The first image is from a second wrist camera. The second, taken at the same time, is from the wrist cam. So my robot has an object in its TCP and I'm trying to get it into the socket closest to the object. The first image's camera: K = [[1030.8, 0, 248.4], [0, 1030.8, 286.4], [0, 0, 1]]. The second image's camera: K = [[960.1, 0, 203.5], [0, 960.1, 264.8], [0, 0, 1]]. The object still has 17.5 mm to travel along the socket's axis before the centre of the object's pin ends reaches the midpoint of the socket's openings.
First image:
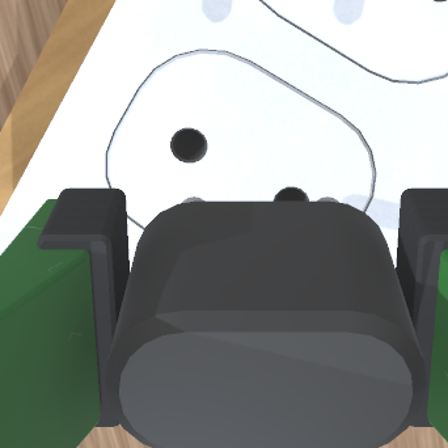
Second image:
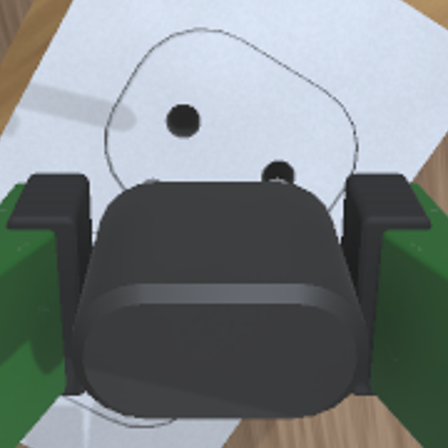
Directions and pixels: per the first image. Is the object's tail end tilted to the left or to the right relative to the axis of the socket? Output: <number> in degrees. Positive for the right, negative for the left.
1
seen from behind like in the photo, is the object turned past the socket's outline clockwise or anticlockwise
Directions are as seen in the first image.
anticlockwise
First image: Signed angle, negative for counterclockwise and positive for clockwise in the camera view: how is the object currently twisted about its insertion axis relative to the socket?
-31°
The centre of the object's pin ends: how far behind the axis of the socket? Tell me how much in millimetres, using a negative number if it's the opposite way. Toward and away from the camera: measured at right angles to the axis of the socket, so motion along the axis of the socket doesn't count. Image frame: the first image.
-1.7
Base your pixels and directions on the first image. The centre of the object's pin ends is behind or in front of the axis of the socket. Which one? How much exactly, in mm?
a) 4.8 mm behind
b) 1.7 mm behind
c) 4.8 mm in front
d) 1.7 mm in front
d
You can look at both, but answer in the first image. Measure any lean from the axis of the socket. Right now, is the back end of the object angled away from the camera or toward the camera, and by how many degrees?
Toward the camera, 3 degrees
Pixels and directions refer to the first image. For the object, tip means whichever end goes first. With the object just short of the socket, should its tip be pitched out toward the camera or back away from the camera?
Out toward the camera
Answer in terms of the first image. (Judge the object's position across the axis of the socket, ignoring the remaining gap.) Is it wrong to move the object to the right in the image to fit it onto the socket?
Yes
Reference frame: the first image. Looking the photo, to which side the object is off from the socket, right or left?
Right
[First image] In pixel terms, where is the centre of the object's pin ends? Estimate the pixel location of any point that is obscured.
x=260, y=209
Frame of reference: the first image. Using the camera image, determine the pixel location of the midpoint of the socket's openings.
x=240, y=175
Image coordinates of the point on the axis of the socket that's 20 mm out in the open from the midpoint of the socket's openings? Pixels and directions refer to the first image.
x=238, y=227
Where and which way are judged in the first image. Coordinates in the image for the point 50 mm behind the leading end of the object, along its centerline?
x=265, y=390
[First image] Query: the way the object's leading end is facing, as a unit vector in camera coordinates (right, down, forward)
[0.00, -0.43, 0.90]
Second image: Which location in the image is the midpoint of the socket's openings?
x=231, y=149
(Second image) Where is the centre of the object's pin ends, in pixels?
x=214, y=190
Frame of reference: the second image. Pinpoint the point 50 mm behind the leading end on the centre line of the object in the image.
x=219, y=357
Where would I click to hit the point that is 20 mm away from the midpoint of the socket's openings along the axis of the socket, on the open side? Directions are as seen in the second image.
x=236, y=185
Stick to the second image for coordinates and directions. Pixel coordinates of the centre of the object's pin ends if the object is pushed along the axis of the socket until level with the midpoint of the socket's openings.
x=212, y=158
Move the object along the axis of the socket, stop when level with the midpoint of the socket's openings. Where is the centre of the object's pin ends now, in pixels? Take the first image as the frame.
x=260, y=165
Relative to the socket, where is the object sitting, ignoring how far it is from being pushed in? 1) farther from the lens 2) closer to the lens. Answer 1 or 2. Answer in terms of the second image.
1
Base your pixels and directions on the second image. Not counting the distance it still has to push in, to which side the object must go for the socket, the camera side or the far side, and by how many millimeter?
To the camera side, 1.2 mm.
